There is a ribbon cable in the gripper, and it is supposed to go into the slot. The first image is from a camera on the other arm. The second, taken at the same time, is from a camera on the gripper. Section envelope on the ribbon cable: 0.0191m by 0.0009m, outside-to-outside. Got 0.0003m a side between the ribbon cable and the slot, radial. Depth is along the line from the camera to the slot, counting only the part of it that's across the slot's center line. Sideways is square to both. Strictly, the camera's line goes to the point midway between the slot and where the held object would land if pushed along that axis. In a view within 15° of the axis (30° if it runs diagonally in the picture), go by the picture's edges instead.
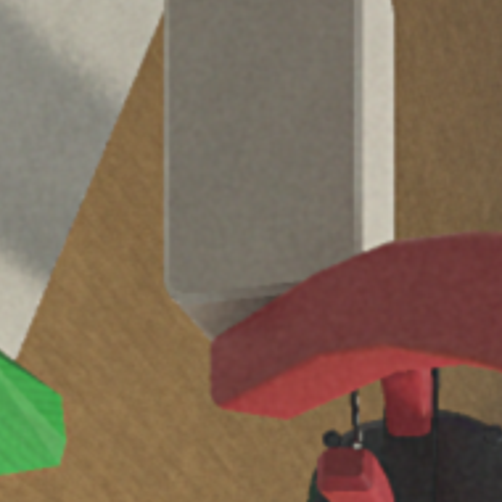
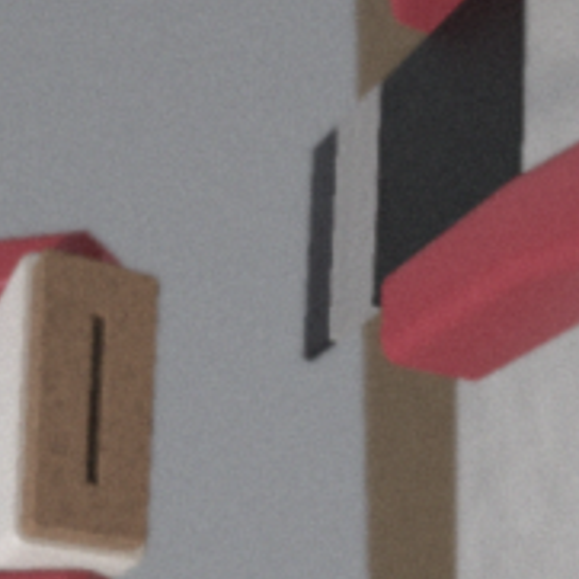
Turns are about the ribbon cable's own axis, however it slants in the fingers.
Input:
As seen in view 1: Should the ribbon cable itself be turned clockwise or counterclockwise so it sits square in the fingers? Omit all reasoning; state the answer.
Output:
clockwise
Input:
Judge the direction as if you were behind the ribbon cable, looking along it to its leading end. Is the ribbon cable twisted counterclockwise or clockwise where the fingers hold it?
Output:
clockwise
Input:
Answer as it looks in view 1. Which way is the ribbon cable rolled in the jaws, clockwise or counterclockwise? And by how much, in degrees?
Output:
counterclockwise, 6°
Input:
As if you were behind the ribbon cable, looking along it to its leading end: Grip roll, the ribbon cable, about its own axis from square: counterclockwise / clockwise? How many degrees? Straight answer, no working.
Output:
clockwise, 6°
